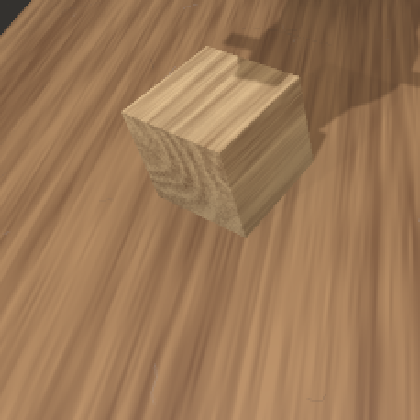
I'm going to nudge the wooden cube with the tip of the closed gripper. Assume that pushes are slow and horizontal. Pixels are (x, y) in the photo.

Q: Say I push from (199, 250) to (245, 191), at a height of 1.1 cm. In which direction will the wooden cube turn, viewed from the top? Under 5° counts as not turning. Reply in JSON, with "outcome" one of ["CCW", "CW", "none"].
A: {"outcome": "CCW"}

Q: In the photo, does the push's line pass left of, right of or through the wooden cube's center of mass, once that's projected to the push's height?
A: Right of it

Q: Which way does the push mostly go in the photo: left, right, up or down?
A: up
